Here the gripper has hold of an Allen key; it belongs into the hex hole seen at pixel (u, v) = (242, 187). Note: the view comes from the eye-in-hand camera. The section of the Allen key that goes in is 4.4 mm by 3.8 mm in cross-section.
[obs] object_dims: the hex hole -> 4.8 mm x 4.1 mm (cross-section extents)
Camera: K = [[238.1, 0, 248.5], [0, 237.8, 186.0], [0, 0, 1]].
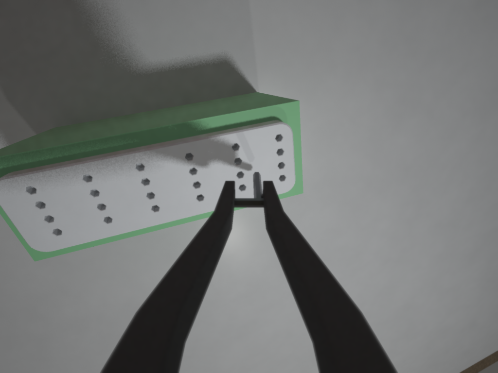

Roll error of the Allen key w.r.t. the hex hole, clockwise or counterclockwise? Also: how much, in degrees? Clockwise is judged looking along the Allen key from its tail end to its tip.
Hard to tell from this view: probably between 28° clockwise and 9° counterclockwise. A closer look or another angle would help.
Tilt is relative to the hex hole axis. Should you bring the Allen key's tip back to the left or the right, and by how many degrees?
The left, 14°
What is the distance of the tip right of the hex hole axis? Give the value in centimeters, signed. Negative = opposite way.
0.7
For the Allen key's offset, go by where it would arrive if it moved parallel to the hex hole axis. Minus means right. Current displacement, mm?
-7 mm
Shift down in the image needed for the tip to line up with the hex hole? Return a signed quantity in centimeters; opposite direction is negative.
1.1
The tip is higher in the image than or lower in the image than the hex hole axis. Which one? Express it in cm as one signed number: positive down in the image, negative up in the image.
-1.1
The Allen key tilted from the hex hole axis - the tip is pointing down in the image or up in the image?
up
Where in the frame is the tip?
(256, 174)
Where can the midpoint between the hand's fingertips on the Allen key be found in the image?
(248, 189)
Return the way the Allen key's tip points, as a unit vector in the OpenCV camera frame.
[0.00, -0.45, 0.89]
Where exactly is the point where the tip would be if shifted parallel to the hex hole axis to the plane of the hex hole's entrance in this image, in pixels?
(253, 170)
